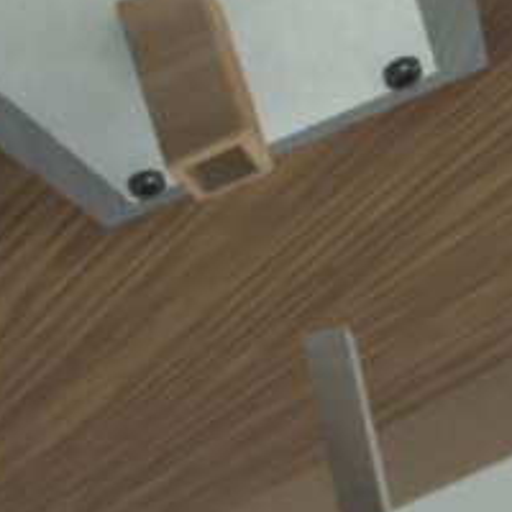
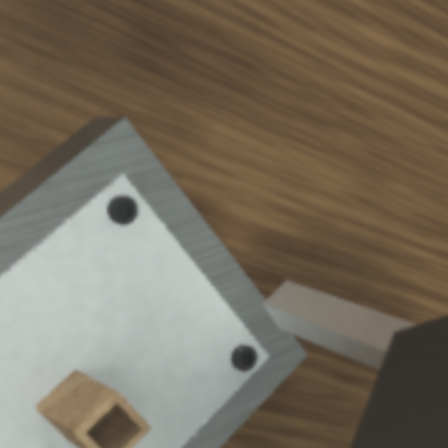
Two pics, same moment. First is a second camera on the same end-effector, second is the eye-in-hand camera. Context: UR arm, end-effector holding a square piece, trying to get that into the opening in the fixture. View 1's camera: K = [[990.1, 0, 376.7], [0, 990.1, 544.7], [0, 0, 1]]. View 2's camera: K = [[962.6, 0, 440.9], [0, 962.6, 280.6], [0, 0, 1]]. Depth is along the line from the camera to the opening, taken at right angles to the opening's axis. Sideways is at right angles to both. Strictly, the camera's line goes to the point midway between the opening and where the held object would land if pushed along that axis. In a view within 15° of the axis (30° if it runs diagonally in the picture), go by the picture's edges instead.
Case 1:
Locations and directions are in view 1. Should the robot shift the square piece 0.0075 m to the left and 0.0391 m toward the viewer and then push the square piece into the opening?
Not yet. Tilt the square piece's rear end 5.6° to the right, pivoting on its tip. Then make that move, and push it straight in.
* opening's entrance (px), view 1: (222, 170)
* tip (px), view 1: (328, 335)
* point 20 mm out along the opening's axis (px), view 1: (266, 310)
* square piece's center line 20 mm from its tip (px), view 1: (352, 449)
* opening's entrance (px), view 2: (114, 431)
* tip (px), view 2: (283, 304)
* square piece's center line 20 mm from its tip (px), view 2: (341, 326)
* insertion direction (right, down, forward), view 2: [-0.64, -0.12, 0.76]
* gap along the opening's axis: 0.0128 m
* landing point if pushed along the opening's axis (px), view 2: (252, 296)
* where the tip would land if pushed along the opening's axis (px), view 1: (305, 266)
